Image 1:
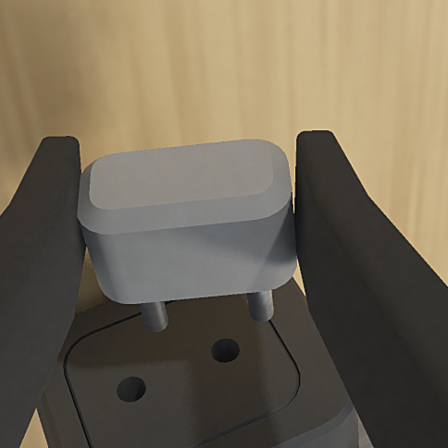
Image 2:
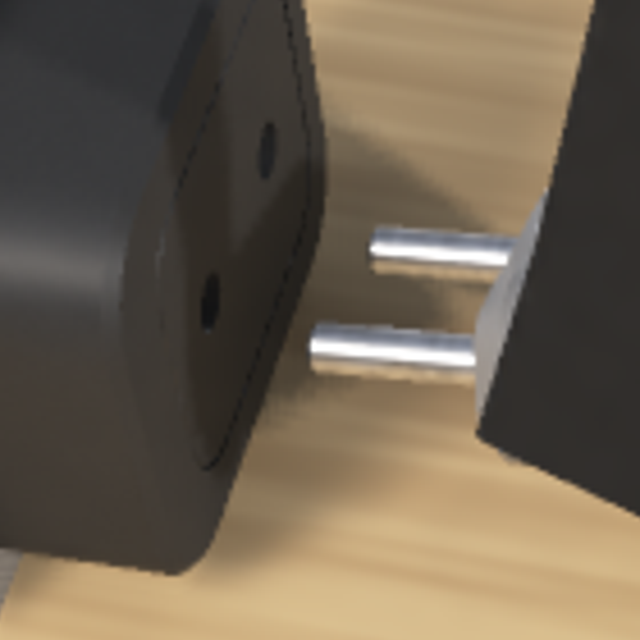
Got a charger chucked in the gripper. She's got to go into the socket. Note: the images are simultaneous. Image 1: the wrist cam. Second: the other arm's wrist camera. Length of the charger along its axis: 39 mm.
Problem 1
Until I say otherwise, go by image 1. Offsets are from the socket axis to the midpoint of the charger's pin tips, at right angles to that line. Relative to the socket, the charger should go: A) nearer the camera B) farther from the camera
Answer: A
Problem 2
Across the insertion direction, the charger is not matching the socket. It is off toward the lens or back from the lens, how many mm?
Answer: Back from the lens, 1 mm.
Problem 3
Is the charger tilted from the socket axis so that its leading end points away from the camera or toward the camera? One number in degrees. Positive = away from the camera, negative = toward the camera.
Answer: 4
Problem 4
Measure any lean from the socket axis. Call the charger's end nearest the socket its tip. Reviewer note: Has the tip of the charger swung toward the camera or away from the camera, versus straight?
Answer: The tip has swung 4° away from the camera.
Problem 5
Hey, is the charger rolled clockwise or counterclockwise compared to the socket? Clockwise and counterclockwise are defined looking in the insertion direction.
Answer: Clockwise
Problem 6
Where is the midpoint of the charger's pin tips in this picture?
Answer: [209, 318]
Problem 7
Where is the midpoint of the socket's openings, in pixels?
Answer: [178, 369]
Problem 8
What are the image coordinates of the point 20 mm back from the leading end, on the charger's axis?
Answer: [195, 249]
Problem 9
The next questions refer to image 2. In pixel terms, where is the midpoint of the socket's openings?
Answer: [239, 225]
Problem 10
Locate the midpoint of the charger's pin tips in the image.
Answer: [344, 296]
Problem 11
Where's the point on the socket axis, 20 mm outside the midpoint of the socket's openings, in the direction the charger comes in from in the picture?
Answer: [450, 255]
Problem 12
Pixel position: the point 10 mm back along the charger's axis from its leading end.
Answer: [451, 305]
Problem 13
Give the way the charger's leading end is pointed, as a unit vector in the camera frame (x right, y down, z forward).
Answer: [-0.98, -0.11, 0.17]
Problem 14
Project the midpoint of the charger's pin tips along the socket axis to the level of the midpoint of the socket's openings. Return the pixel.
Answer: [215, 278]
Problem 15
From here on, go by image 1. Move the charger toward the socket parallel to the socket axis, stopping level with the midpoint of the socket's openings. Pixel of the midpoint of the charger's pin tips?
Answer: [216, 358]
